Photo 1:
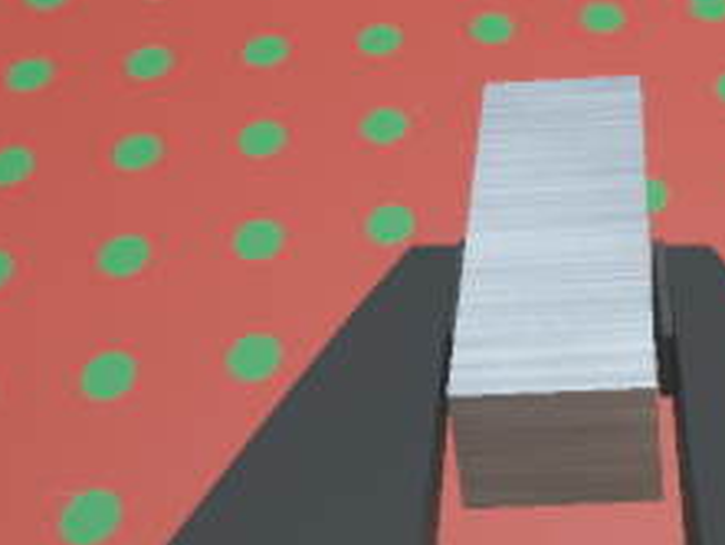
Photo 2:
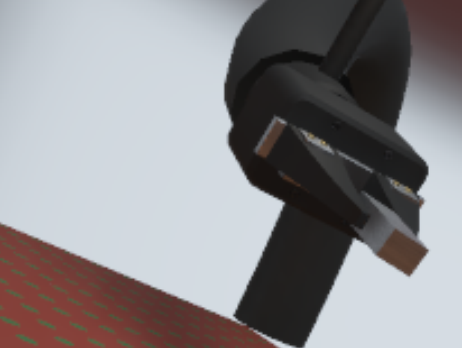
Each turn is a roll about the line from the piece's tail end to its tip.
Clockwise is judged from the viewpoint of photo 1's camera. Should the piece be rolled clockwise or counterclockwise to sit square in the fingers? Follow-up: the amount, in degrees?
Clockwise, 4.5°
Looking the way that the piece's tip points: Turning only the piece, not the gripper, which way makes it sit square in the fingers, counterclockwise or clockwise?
Clockwise
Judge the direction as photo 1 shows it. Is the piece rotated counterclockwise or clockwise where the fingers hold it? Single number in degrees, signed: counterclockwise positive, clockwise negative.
4.5
